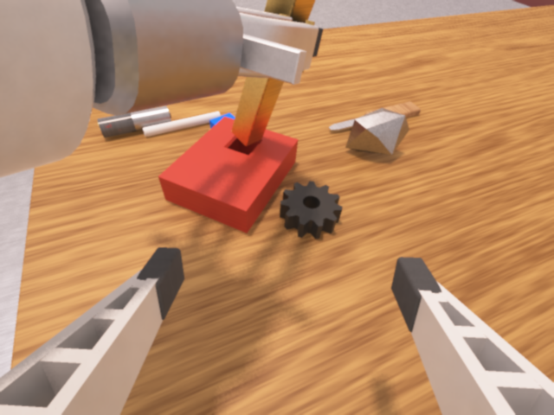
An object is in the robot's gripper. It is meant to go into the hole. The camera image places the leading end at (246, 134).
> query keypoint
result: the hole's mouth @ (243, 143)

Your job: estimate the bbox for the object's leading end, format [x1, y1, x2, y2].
[230, 124, 262, 146]
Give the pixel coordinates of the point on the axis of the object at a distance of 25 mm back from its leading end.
(254, 111)
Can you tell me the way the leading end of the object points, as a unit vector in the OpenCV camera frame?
[-0.32, 0.55, 0.77]
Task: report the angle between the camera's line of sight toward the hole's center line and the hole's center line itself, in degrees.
54
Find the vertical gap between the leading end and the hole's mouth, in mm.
5
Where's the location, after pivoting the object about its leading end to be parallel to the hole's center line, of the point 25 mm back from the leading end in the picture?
(246, 108)
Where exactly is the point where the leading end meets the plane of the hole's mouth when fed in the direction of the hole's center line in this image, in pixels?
(246, 140)
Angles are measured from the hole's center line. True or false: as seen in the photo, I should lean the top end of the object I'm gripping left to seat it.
True
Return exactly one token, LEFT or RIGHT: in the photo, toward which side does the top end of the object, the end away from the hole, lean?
RIGHT
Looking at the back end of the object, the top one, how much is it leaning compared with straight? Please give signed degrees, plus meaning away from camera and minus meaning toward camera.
-8°
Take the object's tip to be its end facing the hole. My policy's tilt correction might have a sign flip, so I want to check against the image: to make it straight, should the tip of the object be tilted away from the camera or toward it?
The tip should be tilted toward the camera.
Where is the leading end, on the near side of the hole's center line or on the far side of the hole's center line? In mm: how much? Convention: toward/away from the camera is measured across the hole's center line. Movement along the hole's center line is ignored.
5 mm to the far side
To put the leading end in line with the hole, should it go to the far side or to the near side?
near side
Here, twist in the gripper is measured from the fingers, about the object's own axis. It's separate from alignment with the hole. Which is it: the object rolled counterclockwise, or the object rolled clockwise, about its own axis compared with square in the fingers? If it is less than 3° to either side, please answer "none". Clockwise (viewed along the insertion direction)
clockwise
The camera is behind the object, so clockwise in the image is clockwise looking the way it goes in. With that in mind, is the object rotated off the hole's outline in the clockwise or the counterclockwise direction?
It's rotated off in the clockwise direction.
